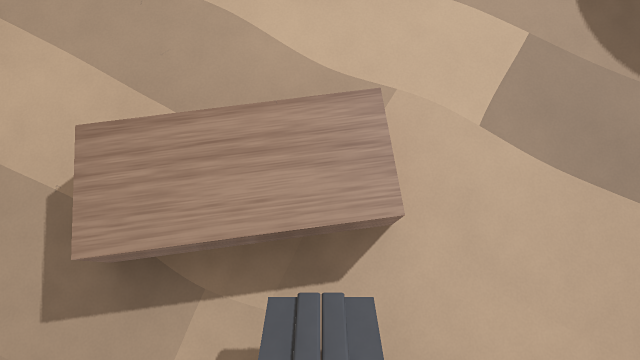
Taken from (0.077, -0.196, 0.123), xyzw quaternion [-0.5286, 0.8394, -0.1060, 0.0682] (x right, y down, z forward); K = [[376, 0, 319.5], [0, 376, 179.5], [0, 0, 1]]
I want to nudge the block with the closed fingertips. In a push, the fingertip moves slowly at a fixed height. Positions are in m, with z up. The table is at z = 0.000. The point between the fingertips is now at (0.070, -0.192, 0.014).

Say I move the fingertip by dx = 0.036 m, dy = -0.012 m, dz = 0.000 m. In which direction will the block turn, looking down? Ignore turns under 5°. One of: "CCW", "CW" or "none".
CCW

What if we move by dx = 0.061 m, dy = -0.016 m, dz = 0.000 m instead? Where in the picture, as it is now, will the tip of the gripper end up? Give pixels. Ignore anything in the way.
(283, 101)
